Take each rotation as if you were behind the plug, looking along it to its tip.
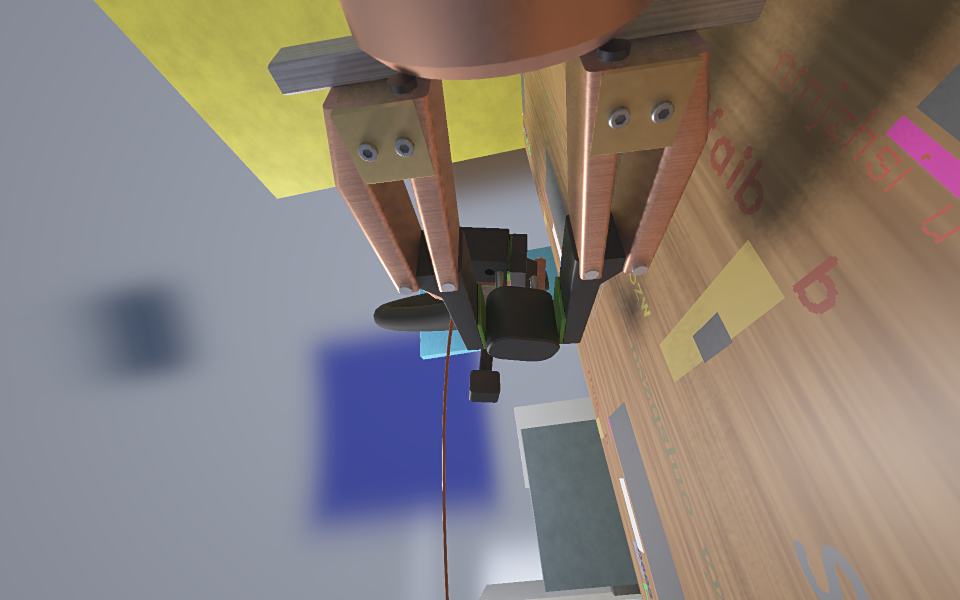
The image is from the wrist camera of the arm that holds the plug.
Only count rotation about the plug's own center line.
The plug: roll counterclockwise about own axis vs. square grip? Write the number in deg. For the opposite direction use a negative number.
-19.7
